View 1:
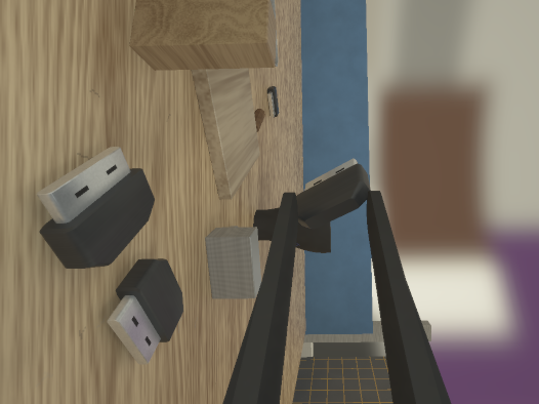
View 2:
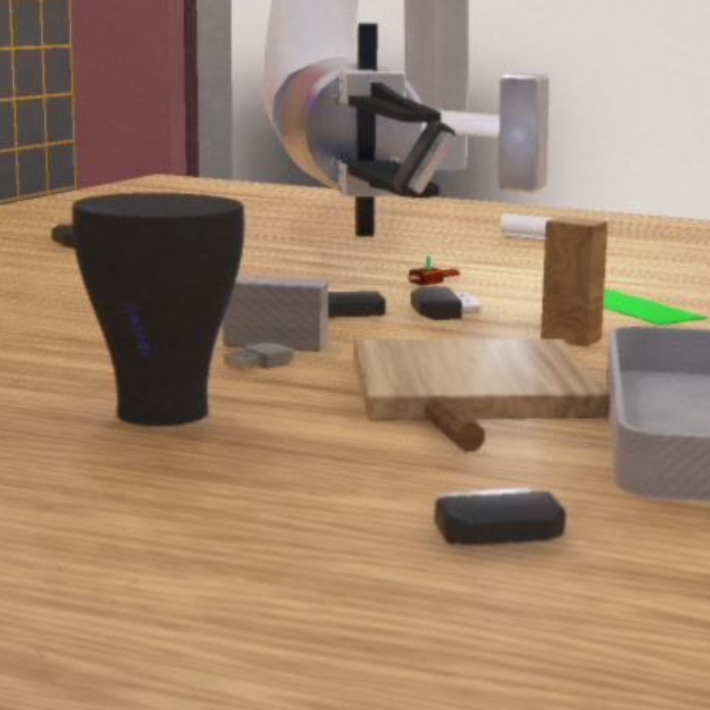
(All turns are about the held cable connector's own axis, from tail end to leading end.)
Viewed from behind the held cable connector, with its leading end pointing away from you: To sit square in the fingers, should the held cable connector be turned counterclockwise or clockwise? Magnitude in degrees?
clockwise, 32 degrees

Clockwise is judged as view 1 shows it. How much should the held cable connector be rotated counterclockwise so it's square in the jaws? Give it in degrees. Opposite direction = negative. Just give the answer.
-32
